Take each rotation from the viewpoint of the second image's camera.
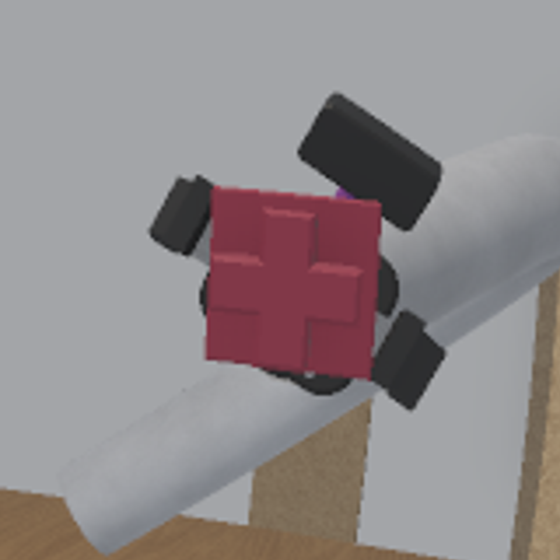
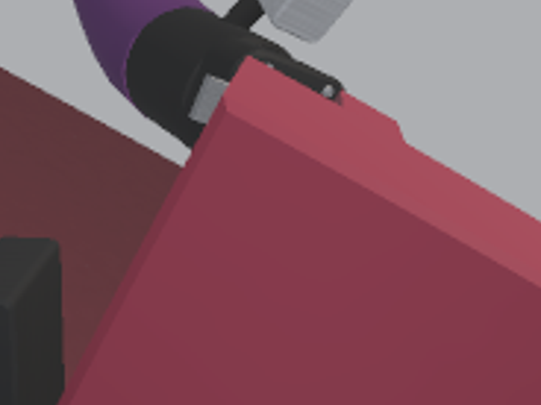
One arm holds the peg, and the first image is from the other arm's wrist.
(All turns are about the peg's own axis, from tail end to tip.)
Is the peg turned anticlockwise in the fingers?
No
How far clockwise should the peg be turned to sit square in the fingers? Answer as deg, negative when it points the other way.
-26
